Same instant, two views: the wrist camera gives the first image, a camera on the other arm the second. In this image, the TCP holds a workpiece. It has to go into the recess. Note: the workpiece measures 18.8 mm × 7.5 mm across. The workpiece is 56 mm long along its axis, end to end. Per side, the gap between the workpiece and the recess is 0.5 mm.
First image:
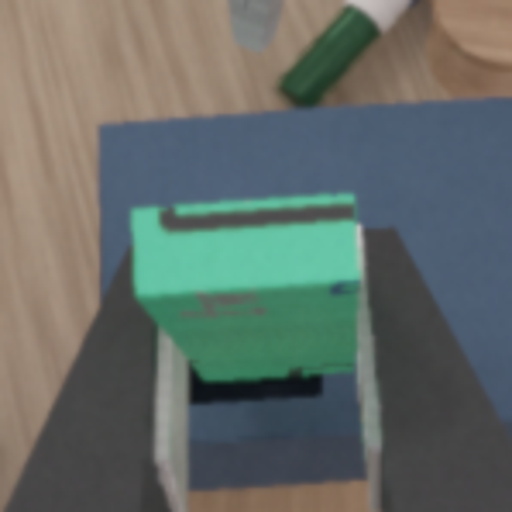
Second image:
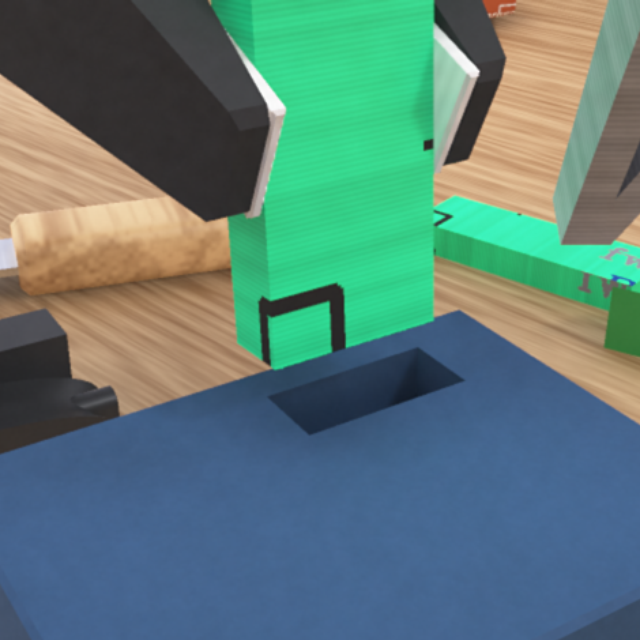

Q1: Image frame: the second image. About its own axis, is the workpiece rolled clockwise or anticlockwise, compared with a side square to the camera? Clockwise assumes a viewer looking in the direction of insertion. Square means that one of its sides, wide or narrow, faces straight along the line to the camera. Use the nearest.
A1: Anticlockwise
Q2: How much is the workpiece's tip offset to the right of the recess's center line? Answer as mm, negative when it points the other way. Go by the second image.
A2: -3.3
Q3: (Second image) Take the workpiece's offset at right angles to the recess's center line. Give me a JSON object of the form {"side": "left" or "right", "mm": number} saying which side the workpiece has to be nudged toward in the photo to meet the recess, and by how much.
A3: {"side": "right", "mm": 3.3}
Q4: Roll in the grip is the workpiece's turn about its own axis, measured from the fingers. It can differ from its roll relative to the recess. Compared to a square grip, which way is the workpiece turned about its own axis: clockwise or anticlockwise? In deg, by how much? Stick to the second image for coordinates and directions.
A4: 0 deg
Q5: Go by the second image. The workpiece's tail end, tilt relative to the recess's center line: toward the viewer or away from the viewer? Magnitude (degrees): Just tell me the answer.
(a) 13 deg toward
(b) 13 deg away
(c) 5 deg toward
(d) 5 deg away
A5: d
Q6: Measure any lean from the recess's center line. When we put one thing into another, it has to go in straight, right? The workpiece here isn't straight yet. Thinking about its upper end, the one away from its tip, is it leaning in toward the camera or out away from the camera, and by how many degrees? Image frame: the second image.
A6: Out away from the camera, 5 degrees.
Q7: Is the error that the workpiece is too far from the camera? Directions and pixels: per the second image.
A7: No
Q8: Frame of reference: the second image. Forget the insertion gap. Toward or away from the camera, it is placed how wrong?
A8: Too much toward the camera
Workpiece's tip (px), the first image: [277, 347]
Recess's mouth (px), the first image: [248, 370]
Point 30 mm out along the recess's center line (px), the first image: [228, 307]
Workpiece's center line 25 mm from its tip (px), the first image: [266, 311]
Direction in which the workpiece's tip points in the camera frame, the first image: [0.00, 0.22, 0.98]
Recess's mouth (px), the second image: [367, 388]
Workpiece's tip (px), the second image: [336, 333]
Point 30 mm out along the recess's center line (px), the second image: [375, 117]
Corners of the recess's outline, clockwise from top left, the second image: [266, 396], [418, 347], [465, 380], [309, 435]
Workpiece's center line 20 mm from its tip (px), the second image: [329, 139]
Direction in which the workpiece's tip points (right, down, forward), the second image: [0.06, 0.91, 0.41]
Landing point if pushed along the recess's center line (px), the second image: [335, 403]
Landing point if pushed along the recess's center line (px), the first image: [280, 363]
